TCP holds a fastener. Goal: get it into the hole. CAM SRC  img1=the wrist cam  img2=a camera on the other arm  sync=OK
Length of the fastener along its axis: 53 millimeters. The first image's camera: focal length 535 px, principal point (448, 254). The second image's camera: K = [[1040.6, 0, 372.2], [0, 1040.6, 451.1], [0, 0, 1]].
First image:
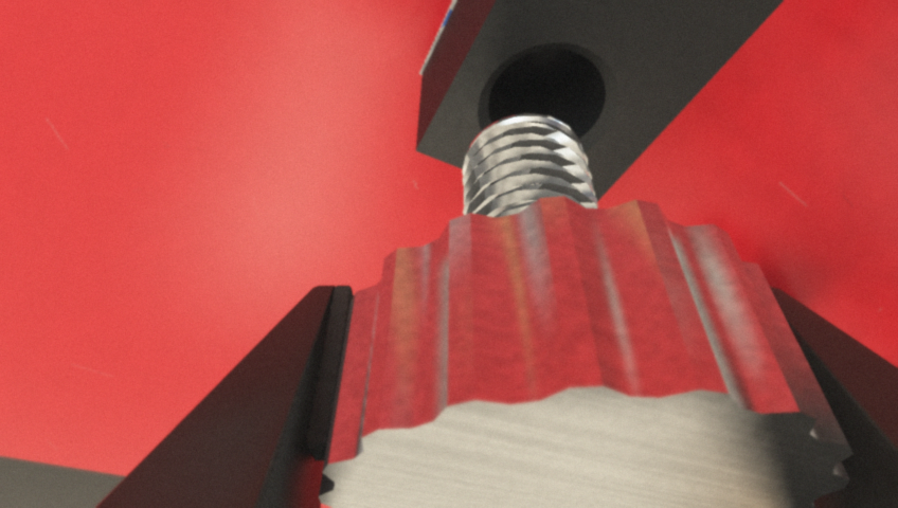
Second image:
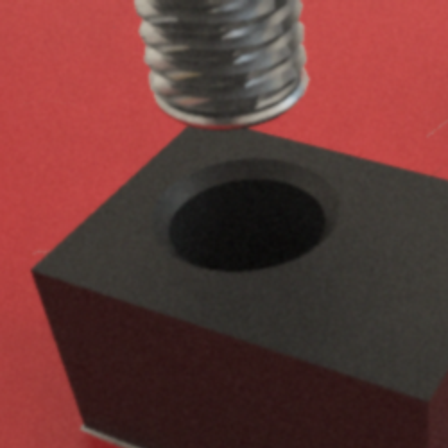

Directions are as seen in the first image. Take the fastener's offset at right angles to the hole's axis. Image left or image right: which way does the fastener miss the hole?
Image left

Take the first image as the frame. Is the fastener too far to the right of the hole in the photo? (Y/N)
N

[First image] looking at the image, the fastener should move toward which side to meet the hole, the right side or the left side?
the right side
